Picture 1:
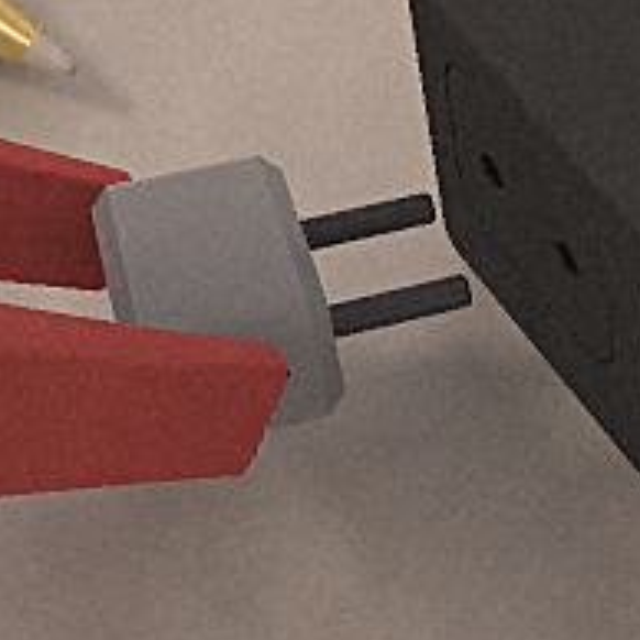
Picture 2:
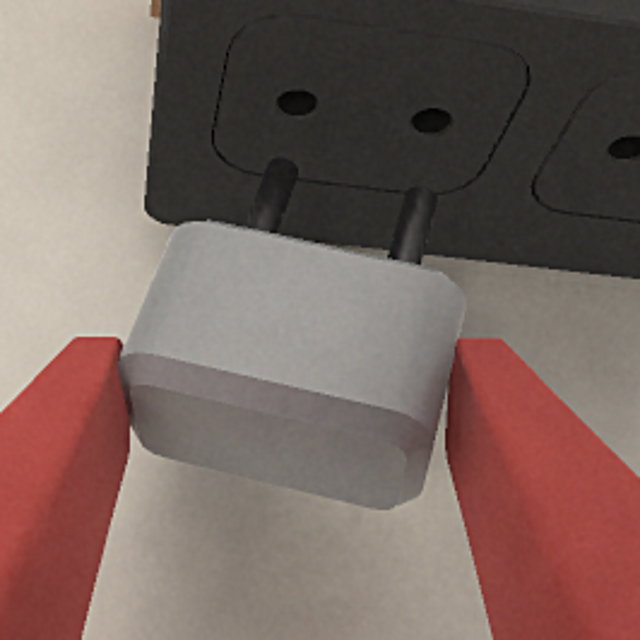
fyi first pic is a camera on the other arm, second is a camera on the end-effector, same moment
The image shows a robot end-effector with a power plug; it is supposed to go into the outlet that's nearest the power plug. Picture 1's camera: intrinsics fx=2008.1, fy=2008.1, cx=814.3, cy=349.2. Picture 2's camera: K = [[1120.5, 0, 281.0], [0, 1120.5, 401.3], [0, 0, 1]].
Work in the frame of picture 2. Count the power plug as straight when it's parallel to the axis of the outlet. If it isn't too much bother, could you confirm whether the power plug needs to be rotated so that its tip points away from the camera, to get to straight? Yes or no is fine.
No
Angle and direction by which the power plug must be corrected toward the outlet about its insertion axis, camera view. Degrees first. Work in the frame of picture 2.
11° clockwise
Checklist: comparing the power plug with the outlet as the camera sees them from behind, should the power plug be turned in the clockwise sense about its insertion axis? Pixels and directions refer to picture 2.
Yes
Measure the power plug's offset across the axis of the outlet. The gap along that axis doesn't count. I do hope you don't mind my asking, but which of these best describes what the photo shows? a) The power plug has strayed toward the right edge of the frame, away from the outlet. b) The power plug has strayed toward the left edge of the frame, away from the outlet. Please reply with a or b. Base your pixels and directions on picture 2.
b
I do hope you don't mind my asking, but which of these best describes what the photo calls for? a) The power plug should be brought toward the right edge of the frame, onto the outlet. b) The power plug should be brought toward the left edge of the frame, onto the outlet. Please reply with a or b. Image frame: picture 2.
a
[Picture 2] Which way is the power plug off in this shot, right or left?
It's off to the left.
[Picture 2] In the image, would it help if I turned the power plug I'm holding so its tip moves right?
No
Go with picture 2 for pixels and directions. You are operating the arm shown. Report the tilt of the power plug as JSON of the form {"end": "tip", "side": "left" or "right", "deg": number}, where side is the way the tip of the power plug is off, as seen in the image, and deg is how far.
{"end": "tip", "side": "right", "deg": 14}
